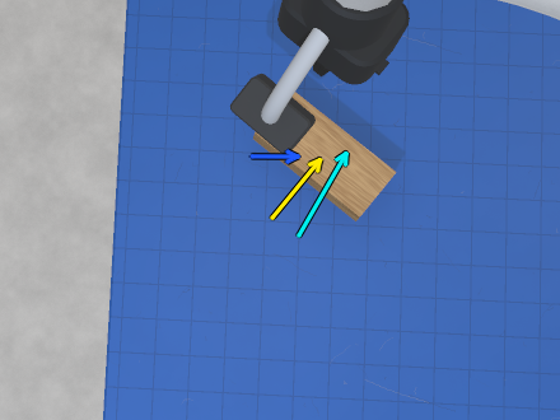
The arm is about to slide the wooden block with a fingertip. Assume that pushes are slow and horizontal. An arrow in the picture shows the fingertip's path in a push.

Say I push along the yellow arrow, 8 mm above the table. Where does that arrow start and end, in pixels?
From [272, 217] to [320, 159]

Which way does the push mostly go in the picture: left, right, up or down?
up

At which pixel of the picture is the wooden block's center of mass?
[323, 155]

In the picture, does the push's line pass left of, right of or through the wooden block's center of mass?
Through it

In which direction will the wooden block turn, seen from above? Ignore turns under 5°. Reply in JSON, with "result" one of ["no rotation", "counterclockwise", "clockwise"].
{"result": "no rotation"}
